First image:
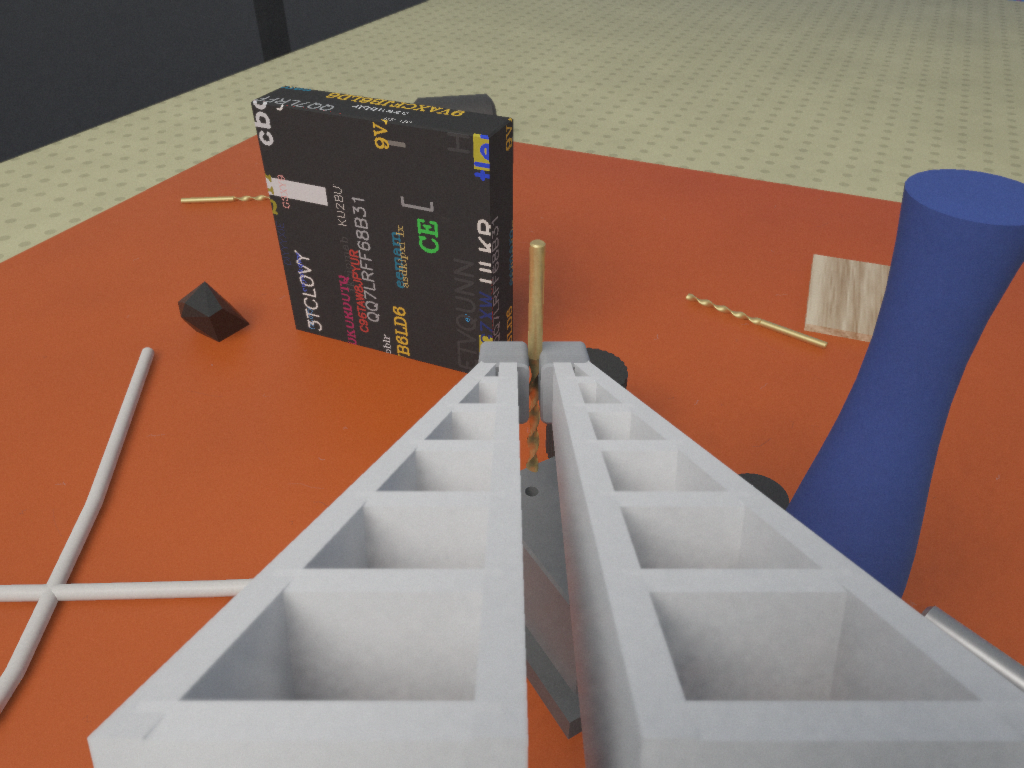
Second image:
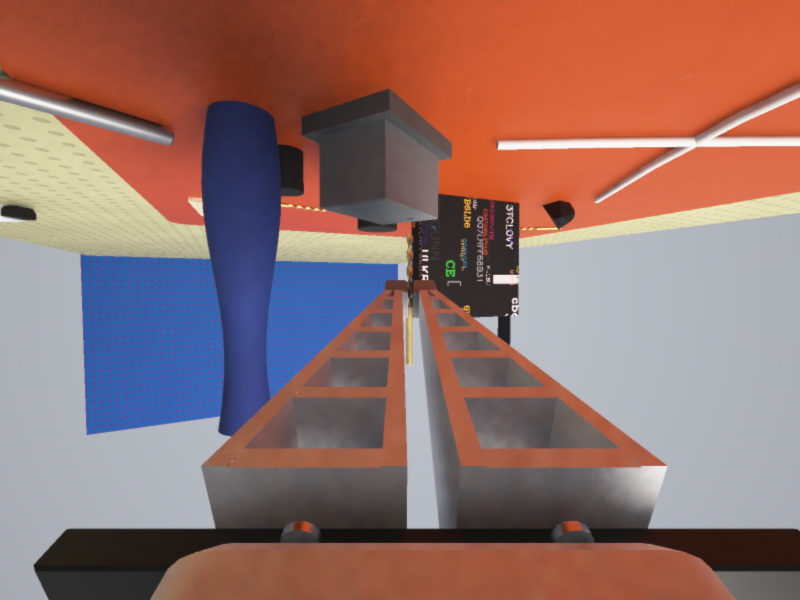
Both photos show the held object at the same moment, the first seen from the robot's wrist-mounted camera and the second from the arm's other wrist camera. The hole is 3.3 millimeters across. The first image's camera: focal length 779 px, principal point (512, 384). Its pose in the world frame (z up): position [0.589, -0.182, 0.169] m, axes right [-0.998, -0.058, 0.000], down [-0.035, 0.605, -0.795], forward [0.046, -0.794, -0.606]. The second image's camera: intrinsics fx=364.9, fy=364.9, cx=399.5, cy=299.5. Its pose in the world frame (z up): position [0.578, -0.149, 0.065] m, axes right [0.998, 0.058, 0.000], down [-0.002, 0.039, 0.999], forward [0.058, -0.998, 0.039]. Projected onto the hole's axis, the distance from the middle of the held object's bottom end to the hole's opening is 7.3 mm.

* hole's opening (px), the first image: (531, 491)
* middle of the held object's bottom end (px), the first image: (532, 469)
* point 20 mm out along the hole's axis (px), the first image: (533, 428)
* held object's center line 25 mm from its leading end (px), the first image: (534, 385)
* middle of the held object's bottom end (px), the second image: (409, 234)
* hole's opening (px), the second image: (409, 218)
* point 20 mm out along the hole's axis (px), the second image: (409, 262)
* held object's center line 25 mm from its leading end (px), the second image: (409, 290)
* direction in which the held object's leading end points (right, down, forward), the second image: [0.00, -1.00, -0.04]
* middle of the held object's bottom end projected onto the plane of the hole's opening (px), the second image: (409, 218)
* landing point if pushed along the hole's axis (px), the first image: (531, 491)
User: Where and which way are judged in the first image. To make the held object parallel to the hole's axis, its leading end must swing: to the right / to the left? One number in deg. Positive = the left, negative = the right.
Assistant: 0
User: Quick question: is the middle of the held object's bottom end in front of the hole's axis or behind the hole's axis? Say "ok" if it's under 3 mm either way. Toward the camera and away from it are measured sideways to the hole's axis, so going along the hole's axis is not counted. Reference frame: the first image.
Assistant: ok
